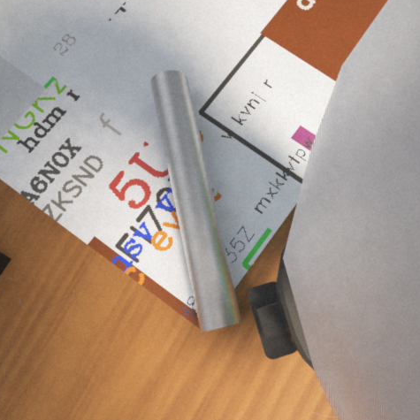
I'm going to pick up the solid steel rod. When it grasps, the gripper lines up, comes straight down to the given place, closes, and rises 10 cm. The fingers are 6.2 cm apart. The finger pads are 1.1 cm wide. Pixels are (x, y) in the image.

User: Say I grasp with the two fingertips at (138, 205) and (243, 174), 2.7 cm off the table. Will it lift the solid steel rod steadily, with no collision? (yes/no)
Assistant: no
